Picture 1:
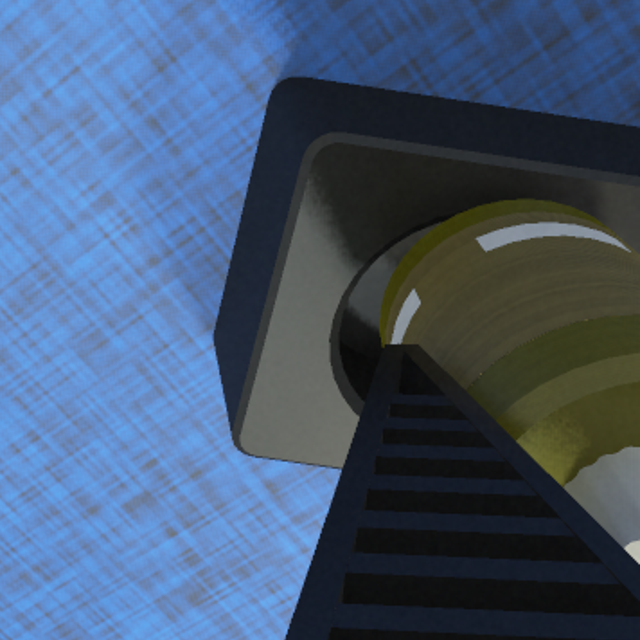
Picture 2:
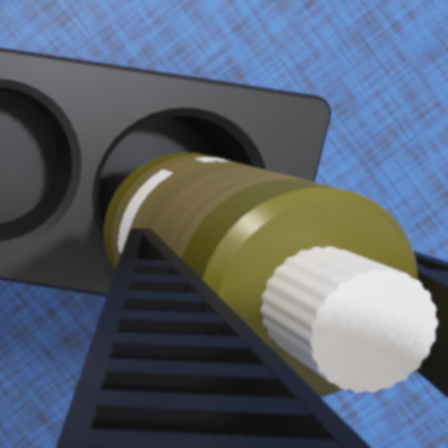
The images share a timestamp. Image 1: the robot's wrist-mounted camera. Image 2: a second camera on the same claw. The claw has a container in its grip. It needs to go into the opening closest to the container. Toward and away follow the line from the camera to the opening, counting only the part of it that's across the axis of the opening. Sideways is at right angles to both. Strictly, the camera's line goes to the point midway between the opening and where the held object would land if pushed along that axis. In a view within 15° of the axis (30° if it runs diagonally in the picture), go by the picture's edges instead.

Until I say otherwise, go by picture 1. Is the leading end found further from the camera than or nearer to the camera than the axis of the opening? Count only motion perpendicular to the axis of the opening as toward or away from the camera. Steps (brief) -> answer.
Picture 1: leading end at [503, 311], opening at [468, 336]
Picture 2: leading end at [175, 226], opening at [179, 195]
Let g be the gap along the axis, d the offset away from picture 1's camera, and s the offset to the right in picture 1
s ≈ 6.5 mm
In picture 1 it looks -0.7 mm out along the axis: 0.57 g + 0.82 d - 0.03 s = -0.7
In picture 2 it looks 2.1 mm out along the axis: 0.37 g - 0.81 d - 0.45 s = 2.1
Solving: g = 4.9 mm, d = -4.0 mm
=> Nearer
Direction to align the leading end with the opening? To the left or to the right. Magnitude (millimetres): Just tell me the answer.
6.5 mm left
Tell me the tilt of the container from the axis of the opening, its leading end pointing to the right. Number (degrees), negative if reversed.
2
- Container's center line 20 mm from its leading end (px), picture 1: [546, 373]
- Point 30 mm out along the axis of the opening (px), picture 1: [543, 445]
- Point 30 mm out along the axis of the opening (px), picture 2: [233, 216]
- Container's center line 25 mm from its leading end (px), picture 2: [229, 255]
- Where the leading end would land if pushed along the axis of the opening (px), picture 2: [168, 222]
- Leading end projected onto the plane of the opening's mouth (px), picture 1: [492, 296]
